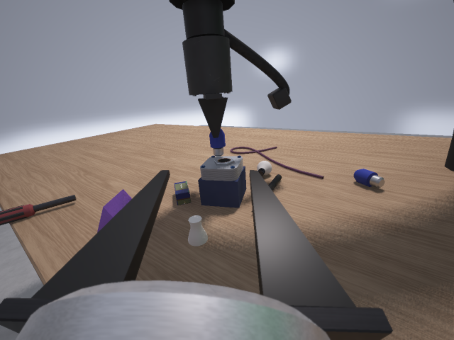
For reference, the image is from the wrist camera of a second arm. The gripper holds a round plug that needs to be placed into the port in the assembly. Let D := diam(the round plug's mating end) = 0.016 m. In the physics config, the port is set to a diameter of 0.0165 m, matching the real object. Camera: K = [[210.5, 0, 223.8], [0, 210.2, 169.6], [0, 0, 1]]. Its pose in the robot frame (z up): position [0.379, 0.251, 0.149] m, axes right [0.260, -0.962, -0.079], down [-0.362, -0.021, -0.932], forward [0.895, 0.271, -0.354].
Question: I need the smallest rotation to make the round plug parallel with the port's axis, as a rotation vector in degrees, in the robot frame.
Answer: [0, 0, 0]
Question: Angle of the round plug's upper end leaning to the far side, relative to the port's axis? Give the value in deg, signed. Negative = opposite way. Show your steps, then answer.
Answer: If it were straight, the round plug would be seen about 73° from end-on
It's seen about 73° from end-on
Its upper end leans 73 - 73 = 0°
Answer: 0
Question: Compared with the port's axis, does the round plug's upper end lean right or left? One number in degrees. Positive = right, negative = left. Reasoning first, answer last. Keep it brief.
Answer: Bottom at [218, 155]
20 mm back along its center line: [217, 142]
If it were straight, that would be at [217, 142]
The difference has a component of 0.0 px right
At about 0.68 px/mm, that's 0.0 / 0.68 = 0.0 mm
Its upper end leans asin(0.0 / 20) = 0° that way
Answer: 0
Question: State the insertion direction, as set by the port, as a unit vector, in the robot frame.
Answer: [0.00, 0.00, -1.00]
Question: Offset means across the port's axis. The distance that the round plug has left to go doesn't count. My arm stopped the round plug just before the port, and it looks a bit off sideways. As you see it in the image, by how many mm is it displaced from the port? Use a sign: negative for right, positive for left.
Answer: +7.1 mm
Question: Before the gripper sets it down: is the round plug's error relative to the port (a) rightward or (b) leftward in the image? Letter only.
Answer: b
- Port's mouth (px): [224, 160]
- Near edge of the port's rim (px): [224, 162]
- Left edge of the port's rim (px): [218, 160]
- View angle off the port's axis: 72 deg
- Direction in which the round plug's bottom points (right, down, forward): [0.08, 0.93, 0.35]
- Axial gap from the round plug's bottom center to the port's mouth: 0.2 mm
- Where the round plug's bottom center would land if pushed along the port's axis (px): [218, 155]
